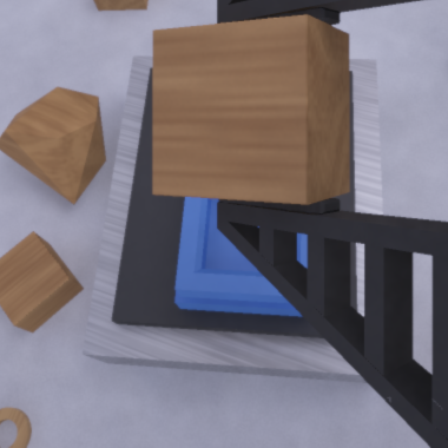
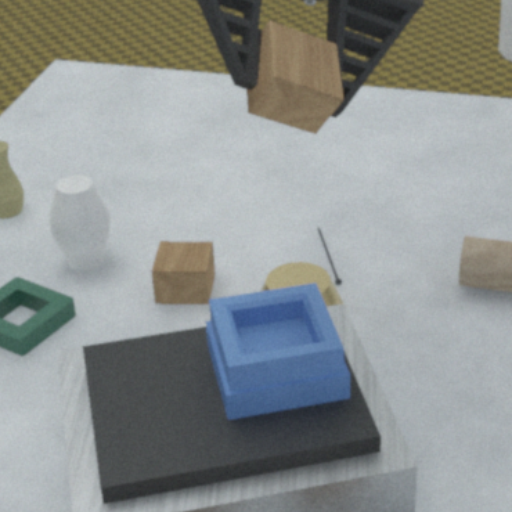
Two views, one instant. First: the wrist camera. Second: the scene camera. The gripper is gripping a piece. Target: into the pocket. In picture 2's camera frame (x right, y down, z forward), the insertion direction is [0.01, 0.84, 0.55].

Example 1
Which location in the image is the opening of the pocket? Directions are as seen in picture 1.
[249, 224]
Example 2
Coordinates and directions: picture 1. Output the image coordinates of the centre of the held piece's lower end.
[277, 114]
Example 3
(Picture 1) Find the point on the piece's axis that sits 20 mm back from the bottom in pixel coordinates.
[227, 111]
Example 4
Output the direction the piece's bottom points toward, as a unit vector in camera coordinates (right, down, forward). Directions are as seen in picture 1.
[0.49, 0.00, 0.87]
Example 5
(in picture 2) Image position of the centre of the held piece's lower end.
[279, 96]
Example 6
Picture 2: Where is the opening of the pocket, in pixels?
[274, 322]
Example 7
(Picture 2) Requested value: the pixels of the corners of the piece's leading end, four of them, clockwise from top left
[243, 58], [309, 80], [315, 134], [247, 113]
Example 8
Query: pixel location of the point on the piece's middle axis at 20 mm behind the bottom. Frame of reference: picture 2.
[304, 61]
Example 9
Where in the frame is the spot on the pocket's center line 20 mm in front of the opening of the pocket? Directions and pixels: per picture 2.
[272, 283]
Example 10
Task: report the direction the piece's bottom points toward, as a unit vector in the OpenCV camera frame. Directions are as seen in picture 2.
[-0.50, 0.55, 0.67]
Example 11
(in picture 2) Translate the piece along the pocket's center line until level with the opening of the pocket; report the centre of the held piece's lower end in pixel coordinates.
[287, 304]
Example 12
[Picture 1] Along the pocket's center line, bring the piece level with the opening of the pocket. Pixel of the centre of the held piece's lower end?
[281, 249]
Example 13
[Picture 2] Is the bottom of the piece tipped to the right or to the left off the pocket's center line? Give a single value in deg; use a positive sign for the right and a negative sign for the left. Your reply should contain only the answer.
-29
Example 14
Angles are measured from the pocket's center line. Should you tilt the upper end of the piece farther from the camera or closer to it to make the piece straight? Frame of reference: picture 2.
farther
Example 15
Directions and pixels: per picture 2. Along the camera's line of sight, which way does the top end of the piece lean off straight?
Toward the camera
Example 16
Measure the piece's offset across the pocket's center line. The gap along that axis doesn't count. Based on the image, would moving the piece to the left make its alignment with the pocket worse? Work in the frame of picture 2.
No
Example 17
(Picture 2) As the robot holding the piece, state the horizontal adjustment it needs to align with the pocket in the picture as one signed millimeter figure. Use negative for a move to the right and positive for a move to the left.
+5.9 mm
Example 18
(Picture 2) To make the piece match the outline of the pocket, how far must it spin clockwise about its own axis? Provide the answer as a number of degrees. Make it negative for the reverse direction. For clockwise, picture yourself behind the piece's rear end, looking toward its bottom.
-4
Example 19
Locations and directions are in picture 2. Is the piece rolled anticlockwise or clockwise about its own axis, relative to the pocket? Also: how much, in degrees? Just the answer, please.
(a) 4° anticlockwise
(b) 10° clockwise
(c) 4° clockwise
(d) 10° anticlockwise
c
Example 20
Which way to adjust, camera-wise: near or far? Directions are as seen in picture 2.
Near.
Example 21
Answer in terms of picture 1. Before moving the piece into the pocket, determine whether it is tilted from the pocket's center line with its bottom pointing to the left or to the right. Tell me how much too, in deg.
right, 26°
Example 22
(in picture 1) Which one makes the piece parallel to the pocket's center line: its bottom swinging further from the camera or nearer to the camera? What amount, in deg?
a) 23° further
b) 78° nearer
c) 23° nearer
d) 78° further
c
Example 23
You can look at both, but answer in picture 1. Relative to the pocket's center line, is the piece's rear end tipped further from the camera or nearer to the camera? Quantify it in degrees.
nearer, 23°
